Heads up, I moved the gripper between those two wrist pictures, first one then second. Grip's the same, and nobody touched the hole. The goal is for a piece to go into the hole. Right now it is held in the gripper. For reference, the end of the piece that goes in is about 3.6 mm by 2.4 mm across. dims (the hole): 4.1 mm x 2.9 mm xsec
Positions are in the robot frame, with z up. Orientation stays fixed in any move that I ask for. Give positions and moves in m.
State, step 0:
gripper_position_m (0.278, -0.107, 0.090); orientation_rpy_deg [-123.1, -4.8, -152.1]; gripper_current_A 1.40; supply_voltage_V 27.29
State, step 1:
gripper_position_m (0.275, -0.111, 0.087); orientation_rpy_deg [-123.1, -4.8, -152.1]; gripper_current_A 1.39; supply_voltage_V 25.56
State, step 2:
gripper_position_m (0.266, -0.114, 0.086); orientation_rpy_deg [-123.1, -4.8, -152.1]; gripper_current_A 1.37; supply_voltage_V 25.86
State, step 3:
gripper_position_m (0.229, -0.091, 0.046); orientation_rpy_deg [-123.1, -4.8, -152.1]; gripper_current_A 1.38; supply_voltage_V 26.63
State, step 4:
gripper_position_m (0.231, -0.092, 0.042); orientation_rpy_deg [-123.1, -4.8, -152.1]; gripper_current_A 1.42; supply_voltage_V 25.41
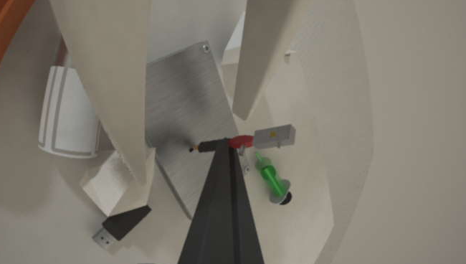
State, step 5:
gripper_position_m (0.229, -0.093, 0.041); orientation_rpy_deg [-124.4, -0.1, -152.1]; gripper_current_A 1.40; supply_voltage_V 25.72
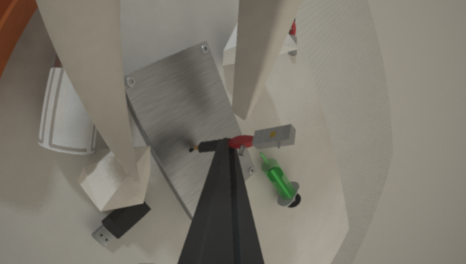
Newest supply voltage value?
25.72 V
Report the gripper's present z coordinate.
0.041 m
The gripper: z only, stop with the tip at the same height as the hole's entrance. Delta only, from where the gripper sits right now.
(0.000, 0.000, -0.002)
